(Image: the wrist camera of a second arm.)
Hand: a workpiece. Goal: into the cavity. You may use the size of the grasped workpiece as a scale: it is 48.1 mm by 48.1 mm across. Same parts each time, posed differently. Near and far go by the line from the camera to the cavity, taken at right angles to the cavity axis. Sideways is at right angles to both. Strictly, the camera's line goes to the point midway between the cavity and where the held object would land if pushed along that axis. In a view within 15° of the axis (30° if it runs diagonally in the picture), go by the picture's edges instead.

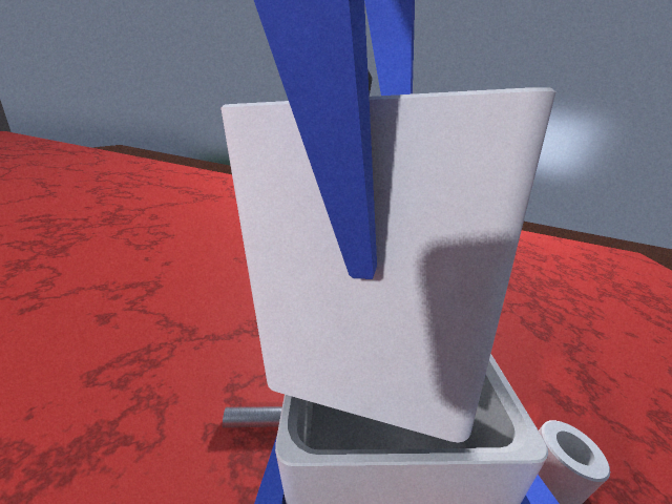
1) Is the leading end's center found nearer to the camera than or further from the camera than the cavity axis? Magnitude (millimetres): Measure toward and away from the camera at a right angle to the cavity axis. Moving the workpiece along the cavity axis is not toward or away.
1 mm nearer

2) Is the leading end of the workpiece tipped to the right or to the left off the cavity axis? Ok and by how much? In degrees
1° right

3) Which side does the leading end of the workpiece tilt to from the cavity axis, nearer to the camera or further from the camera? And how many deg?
3° nearer
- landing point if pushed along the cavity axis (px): (376, 353)

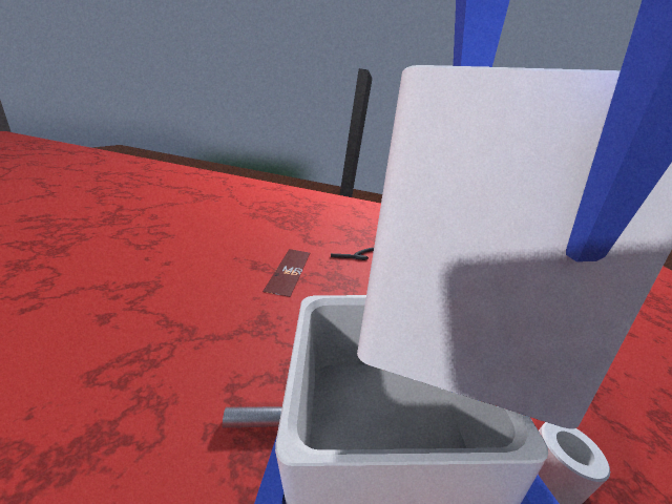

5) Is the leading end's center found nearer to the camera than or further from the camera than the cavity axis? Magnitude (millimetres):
7 mm further

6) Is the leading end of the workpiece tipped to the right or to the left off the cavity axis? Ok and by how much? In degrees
4° left

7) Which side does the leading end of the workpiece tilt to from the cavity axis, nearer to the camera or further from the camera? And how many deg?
10° nearer
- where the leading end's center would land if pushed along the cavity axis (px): (449, 349)

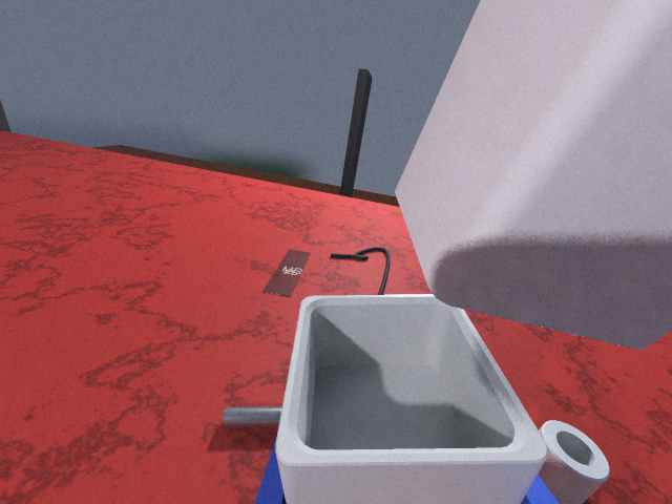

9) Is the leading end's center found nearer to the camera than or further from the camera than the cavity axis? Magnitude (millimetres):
10 mm further

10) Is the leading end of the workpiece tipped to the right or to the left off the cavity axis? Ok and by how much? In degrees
20° left

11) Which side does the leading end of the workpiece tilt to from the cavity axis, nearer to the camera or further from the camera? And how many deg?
1° further
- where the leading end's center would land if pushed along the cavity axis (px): (468, 349)
